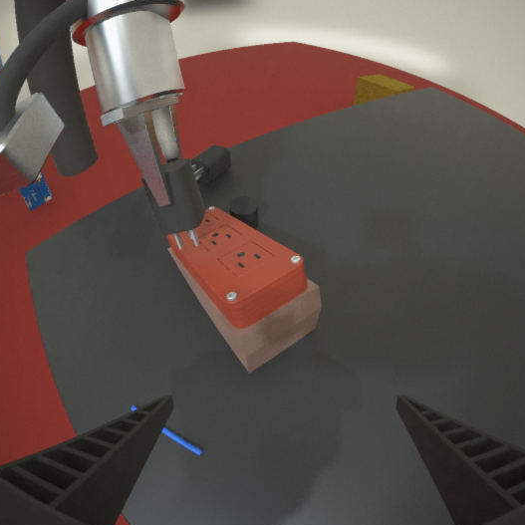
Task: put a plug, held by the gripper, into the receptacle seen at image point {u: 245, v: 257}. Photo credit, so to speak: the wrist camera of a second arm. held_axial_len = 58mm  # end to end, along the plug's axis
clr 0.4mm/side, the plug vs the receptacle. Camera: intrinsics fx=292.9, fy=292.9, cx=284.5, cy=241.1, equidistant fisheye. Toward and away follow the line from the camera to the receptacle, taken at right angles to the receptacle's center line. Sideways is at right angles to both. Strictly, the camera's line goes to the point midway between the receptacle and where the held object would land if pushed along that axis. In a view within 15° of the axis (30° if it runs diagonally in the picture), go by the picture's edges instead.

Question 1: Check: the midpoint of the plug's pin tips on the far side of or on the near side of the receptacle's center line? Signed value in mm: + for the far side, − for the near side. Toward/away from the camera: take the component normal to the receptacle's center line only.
31.0

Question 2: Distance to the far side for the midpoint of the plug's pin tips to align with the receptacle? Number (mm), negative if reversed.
-31.0

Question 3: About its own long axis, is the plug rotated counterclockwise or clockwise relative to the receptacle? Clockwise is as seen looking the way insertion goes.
clockwise

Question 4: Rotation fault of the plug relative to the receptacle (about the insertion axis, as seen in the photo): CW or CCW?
CW

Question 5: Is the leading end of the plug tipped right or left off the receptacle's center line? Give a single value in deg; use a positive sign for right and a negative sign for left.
0

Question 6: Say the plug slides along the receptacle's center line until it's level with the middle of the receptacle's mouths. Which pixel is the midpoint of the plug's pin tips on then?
(195, 252)
